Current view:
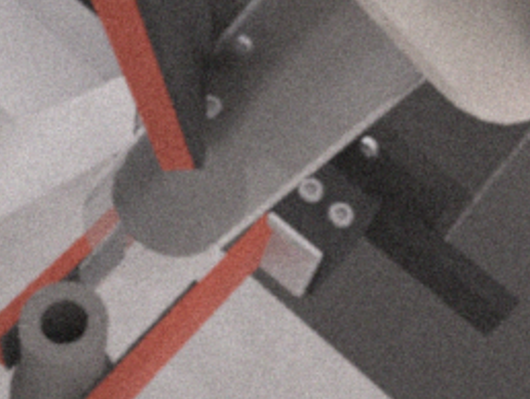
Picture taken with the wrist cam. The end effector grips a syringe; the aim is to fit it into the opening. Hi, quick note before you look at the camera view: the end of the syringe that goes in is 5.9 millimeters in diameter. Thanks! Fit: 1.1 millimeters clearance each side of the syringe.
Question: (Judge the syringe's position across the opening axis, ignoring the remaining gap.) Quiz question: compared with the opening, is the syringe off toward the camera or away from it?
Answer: Toward it

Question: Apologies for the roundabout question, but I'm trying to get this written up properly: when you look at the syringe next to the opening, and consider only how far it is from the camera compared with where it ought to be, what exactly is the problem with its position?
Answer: It's too close to the camera

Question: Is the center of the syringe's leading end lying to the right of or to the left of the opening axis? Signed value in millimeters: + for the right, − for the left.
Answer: 4.3

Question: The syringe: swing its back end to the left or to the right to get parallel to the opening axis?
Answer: left

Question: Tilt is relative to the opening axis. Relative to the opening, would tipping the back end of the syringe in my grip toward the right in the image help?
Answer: No
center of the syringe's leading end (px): [93, 274]
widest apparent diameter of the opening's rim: 49 px
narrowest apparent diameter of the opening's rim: 44 px
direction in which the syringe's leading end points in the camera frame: [-0.55, 0.42, 0.72]
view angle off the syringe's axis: 28 degrees
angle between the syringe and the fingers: 33 degrees
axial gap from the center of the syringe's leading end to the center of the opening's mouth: 25.9 mm
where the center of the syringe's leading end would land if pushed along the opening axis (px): [90, 328]
